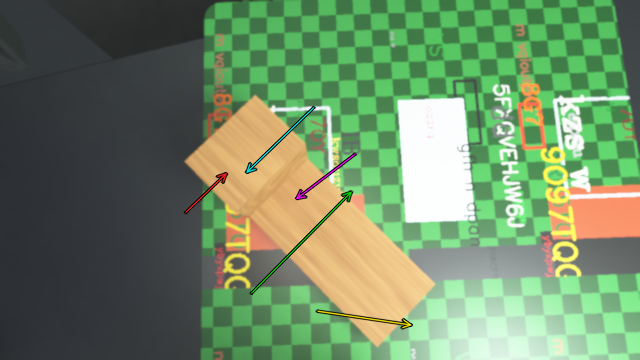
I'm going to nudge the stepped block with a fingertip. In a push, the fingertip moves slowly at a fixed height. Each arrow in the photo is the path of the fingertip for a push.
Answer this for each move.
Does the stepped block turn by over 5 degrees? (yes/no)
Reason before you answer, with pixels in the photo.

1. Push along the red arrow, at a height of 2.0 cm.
Center of mass: [292, 201]
Path: [185, 212] to [225, 173]
Looking along the push, its line passes 4.8 cm left of the center of mass.
Pushing on the left turns it clockwise.
Answer: yes
